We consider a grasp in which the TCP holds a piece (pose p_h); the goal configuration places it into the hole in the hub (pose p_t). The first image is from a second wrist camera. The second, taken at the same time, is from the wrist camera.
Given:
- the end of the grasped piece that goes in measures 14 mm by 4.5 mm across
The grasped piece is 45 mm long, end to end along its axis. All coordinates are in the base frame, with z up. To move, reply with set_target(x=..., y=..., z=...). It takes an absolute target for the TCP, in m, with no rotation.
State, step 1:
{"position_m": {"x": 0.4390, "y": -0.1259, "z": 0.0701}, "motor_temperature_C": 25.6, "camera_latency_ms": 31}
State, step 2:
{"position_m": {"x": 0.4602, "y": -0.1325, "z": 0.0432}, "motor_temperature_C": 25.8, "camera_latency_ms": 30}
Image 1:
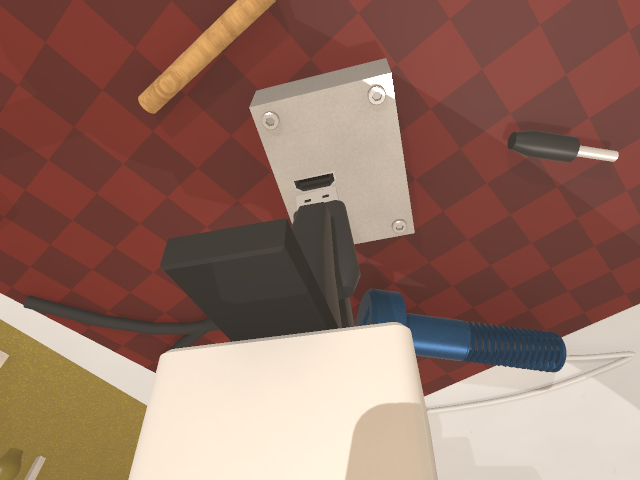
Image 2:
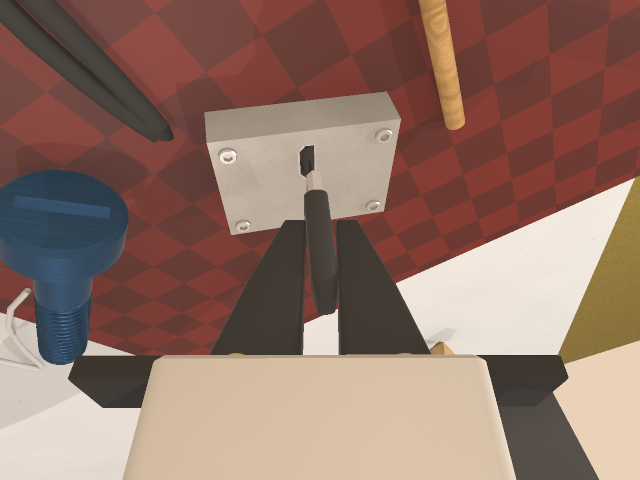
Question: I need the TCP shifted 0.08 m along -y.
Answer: set_target(x=0.4602, y=-0.2125, z=0.0432)

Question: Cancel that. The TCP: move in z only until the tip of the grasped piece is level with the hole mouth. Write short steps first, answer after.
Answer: Now at {"x": 0.4602, "y": -0.1325, "z": 0.0432}
Move by {"x": 0.0000, "y": 0.0000, "z": -0.0096}
x: 0.4602 + 0.0000 = 0.4602
y: -0.1325 + 0.0000 = -0.1325
z: 0.0432 - 0.0096 = 0.0336
So: set_target(x=0.4602, y=-0.1325, z=0.0336)

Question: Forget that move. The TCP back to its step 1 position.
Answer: set_target(x=0.4390, y=-0.1259, z=0.0701)
